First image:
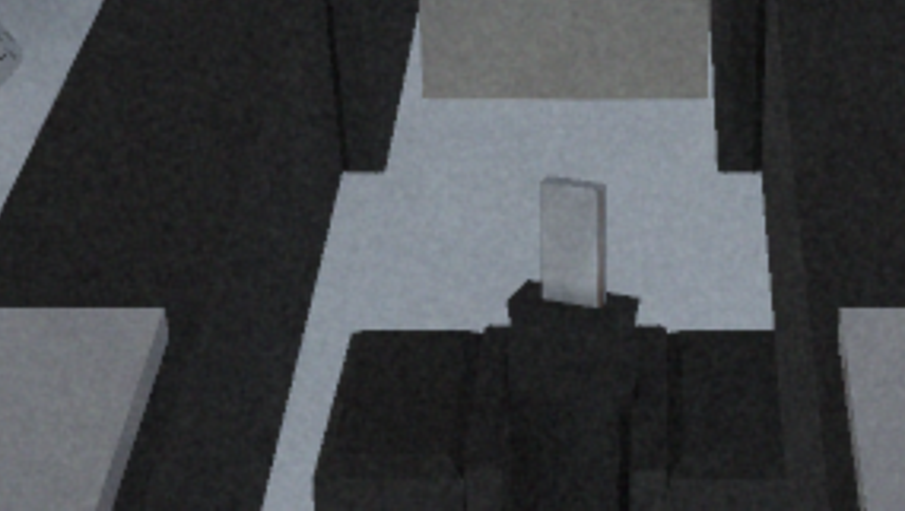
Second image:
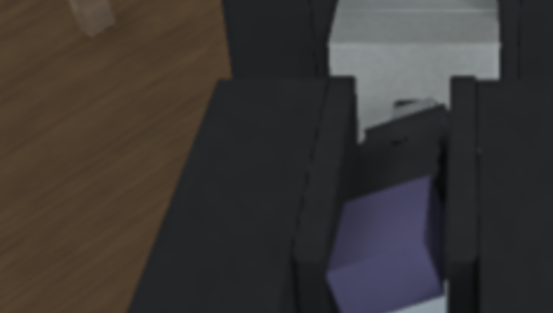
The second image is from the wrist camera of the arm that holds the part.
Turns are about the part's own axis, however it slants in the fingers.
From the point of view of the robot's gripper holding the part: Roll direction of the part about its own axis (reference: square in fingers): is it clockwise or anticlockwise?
anticlockwise
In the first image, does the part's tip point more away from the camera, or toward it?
toward
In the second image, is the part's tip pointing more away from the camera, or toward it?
away
